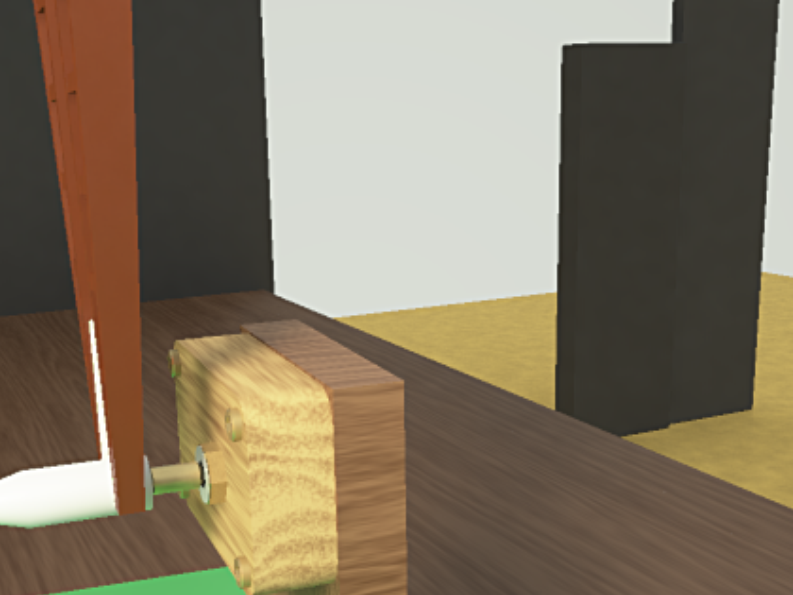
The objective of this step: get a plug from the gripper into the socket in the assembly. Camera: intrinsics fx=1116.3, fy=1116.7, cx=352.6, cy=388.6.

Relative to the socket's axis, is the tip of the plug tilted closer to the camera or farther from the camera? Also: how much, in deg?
0°

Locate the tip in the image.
(201, 474)

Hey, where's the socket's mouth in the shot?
(202, 474)

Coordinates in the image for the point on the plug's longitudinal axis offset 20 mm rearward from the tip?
(102, 488)

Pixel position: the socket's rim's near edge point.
(205, 474)

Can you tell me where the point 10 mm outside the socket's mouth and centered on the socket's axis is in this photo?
(153, 481)

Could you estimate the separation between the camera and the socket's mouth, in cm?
23.0 cm

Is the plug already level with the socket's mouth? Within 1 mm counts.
yes

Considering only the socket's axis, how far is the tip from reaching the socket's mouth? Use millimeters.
0.2 mm

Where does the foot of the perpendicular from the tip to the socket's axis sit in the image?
(201, 474)

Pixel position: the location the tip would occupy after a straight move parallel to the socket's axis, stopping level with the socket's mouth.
(202, 474)
